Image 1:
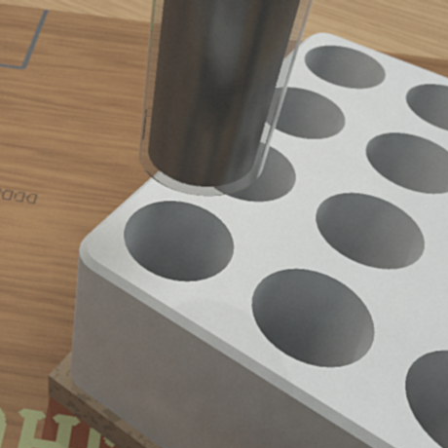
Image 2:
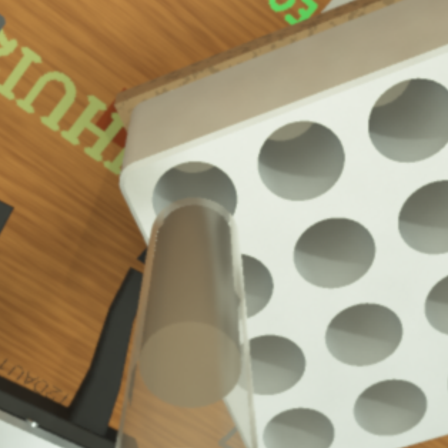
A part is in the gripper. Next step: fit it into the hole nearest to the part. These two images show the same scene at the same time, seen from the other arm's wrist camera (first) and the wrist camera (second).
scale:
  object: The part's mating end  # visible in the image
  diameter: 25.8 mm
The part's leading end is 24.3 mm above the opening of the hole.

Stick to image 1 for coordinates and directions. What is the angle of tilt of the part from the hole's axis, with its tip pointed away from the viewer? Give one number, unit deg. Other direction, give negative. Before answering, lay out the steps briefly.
If it were straight, the part would be seen about 53° from end-on
It's seen about 54° from end-on
Its rear end leans 54 - 53 = 1° away from the viewer, so its tip points toward the viewer
So: -1
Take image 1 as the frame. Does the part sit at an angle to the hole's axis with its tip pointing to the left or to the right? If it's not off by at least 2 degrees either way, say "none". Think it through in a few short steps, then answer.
Tip at (199, 159)
20 mm back along its center line: (216, 69)
If it were straight, that would be at (223, 71)
The difference has a component of 7.2 px to the left
At about 5.54 px/mm, that's 7.2 / 5.54 = 1.3 mm
Its rear end leans asin(1.3 / 20) = 4° that way, so its tip points to the right
So: right
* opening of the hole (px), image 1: (178, 238)
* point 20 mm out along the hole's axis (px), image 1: (196, 175)
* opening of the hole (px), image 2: (194, 200)
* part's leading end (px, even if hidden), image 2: (194, 237)
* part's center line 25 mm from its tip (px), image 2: (193, 278)
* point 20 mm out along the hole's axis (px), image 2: (195, 230)
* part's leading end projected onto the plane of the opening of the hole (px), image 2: (193, 200)
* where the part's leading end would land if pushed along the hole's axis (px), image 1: (177, 239)
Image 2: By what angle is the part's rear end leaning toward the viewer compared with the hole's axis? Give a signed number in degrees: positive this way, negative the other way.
4
